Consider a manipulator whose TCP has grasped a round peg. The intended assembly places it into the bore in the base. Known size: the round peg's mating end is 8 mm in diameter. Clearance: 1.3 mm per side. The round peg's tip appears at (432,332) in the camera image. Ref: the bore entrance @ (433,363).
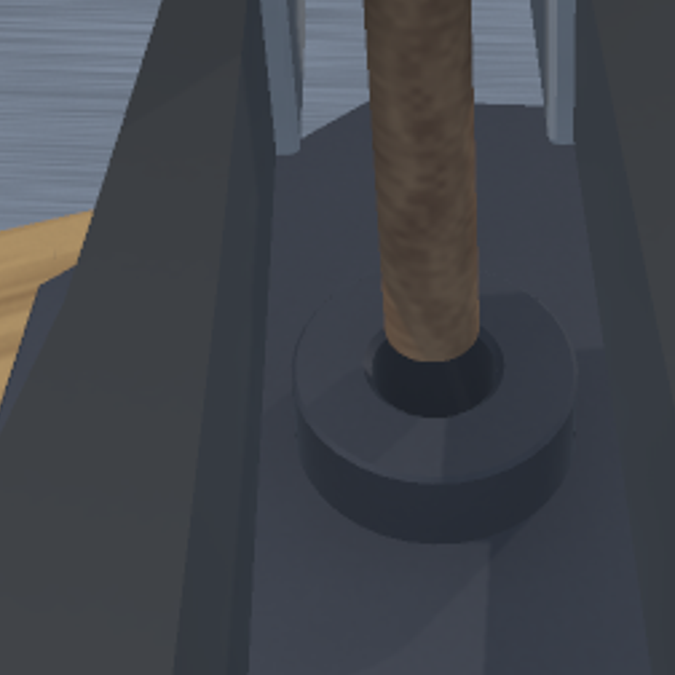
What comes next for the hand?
Move the round peg 1.1 mm toward the camera. Then guide it straight in.
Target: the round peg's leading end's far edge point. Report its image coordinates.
(431,304)
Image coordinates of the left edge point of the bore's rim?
(371,363)
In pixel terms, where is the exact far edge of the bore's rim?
(433,317)
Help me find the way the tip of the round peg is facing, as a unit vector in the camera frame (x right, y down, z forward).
[0.07, 0.84, 0.54]
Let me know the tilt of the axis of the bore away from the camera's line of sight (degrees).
42
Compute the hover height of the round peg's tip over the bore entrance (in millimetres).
2.5
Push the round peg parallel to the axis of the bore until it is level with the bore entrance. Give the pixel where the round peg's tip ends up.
(432,353)
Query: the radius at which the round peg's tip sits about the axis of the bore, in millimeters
1.1
